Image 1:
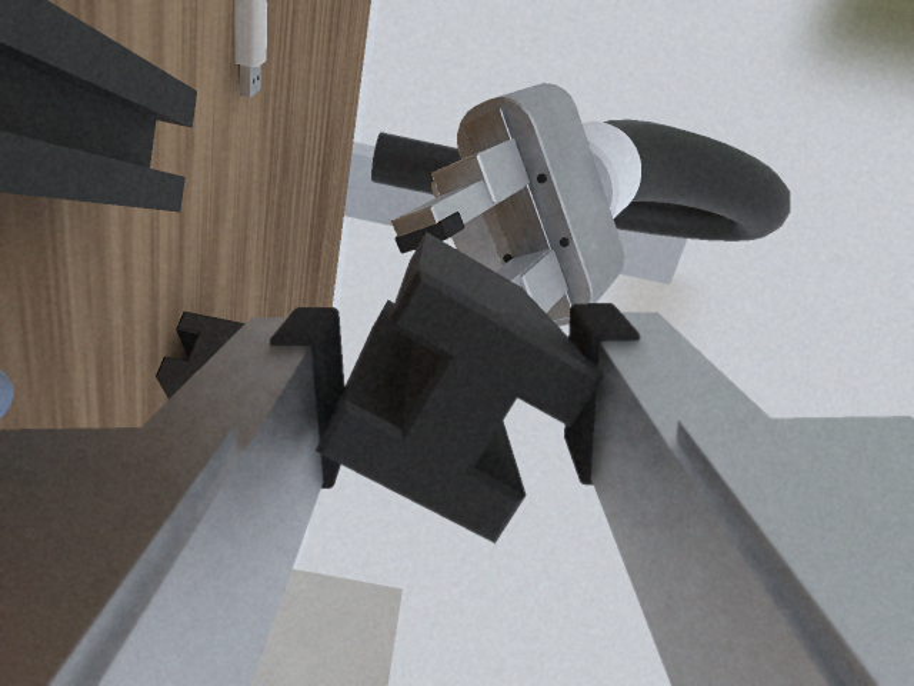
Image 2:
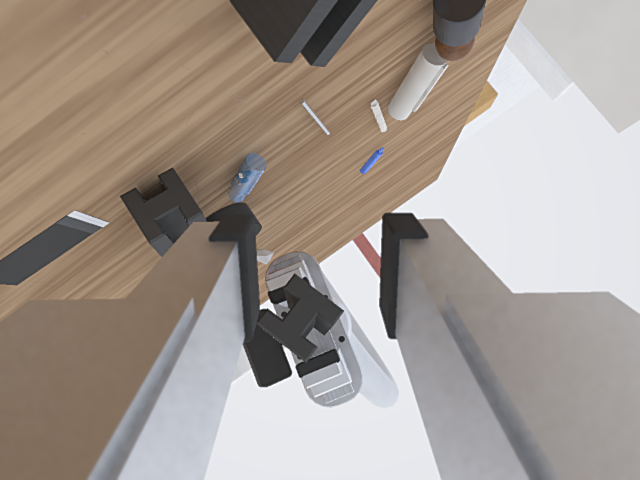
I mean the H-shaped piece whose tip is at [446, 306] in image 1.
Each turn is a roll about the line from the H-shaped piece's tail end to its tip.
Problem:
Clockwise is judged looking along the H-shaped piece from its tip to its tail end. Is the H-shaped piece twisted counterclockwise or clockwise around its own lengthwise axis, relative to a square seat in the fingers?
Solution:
Counterclockwise
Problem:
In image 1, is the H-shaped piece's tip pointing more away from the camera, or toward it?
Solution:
Away
